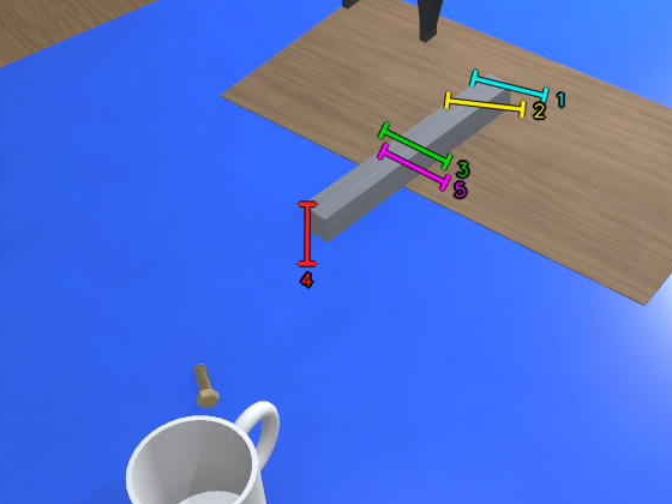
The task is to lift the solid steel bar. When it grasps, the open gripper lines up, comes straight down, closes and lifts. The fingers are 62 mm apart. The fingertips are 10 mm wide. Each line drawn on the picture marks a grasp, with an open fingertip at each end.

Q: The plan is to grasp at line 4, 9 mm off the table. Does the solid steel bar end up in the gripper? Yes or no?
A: No
